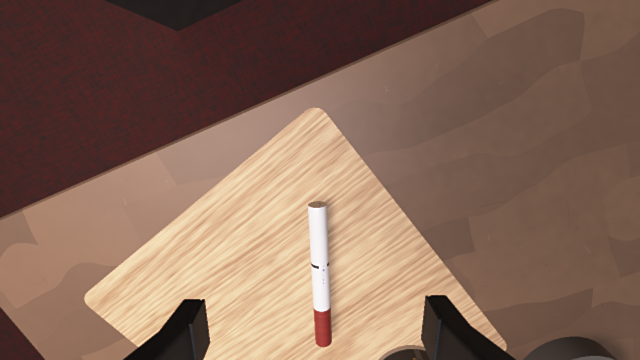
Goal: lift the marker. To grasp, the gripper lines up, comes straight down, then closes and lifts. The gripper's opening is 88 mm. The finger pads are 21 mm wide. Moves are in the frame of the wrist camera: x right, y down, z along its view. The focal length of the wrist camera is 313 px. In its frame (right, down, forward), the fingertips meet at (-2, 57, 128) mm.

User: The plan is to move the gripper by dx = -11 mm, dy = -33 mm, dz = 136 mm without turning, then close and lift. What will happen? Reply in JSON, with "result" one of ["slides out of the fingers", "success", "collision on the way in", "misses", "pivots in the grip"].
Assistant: {"result": "success"}
